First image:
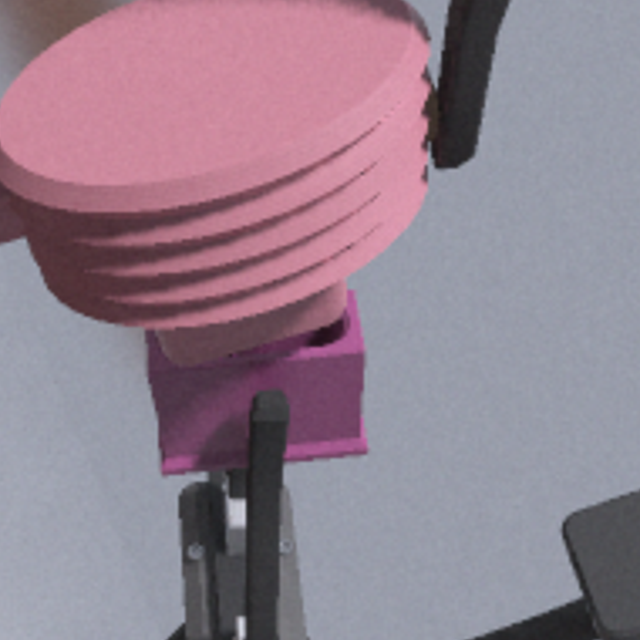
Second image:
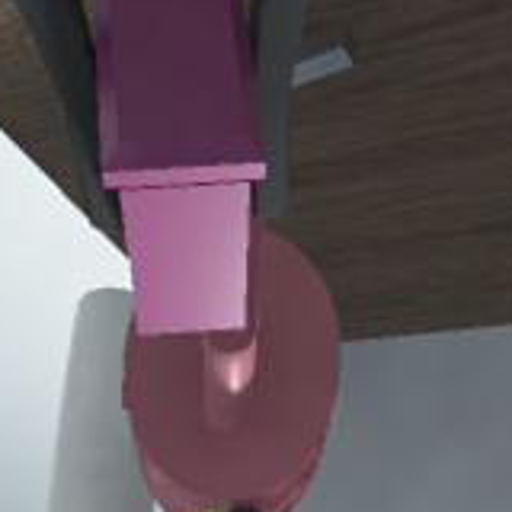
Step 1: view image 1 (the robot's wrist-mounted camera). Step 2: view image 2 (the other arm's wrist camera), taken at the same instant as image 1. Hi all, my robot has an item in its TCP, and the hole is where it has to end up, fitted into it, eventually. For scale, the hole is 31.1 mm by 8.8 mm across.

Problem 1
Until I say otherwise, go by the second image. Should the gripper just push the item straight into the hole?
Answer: Not yet. Swing the item's back end 5° toward the viewer, pivoting on its leading end. Roll it 9° clockwise, as seen from its back end. Move the item 8 mm to the left. Then slide it straight in.

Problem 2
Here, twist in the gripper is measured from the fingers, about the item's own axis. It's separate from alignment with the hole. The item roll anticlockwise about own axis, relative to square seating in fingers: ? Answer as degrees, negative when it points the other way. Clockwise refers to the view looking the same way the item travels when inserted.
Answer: 9
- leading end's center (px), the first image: (255, 328)
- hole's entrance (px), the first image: (252, 329)
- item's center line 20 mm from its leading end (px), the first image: (234, 230)
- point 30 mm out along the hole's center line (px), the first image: (240, 182)
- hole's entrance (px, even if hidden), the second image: (181, 227)
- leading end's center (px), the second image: (235, 269)
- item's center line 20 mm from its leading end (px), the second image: (232, 346)
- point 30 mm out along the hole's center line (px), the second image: (188, 362)
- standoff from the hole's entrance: 9 mm
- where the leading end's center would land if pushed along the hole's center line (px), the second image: (235, 225)
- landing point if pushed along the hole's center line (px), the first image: (257, 364)

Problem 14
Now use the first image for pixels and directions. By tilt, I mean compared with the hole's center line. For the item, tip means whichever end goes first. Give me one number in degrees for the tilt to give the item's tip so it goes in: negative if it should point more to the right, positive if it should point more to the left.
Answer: +5°

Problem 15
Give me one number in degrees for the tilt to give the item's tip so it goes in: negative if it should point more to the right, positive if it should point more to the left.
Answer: +5°
